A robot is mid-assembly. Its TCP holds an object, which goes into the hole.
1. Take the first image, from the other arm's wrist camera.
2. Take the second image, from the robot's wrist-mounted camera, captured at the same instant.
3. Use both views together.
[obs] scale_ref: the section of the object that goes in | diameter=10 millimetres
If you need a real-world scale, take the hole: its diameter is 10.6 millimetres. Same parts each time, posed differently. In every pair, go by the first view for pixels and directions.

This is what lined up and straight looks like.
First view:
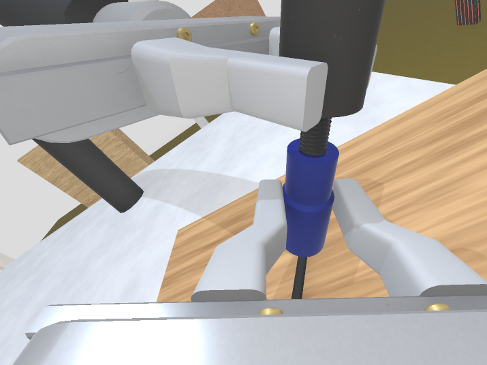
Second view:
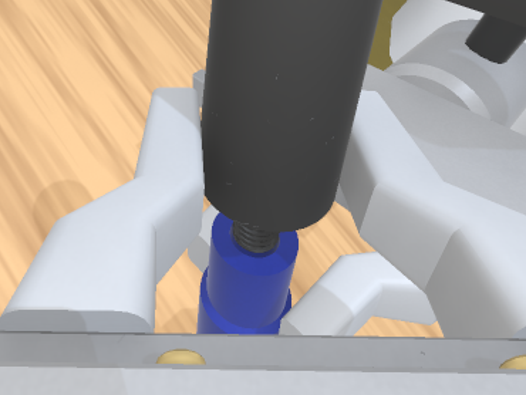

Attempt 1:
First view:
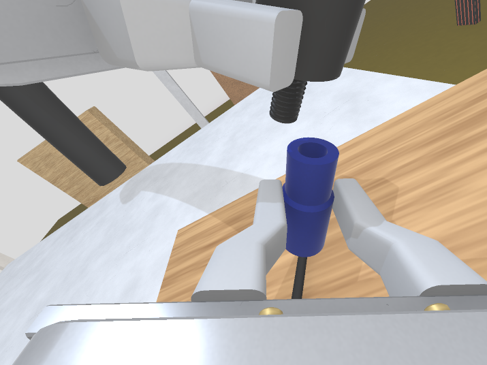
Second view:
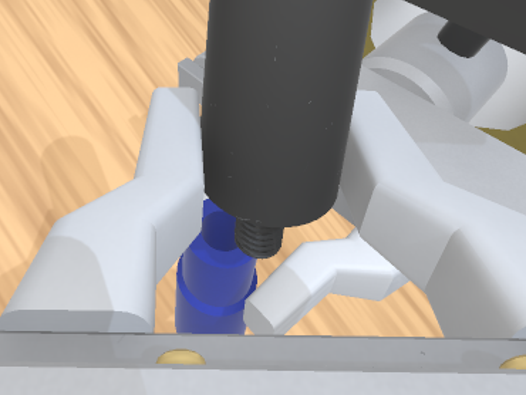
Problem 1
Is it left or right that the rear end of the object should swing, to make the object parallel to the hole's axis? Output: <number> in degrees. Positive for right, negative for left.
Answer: -10
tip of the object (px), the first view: (283, 116)
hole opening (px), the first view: (312, 149)
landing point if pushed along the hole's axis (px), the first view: (282, 147)
